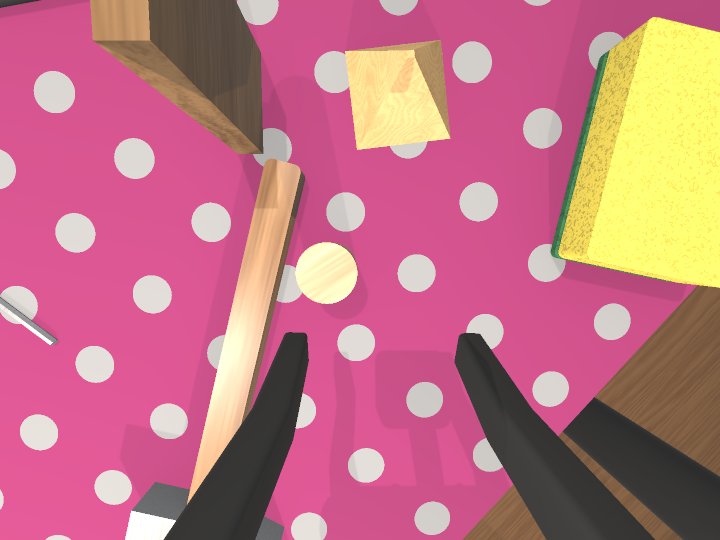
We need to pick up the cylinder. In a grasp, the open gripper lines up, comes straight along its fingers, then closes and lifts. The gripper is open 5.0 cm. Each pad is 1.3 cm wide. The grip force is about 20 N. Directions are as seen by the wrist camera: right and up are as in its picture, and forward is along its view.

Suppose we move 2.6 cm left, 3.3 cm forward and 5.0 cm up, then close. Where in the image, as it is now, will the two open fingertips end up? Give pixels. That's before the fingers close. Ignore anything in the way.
[261, 216] and [375, 218]

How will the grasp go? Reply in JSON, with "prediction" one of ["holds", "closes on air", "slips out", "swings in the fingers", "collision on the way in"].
{"prediction": "closes on air"}

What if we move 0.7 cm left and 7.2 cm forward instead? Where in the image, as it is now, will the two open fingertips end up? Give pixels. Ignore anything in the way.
[317, 317] and [406, 317]

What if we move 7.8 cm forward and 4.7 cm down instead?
[329, 397] and [416, 397]
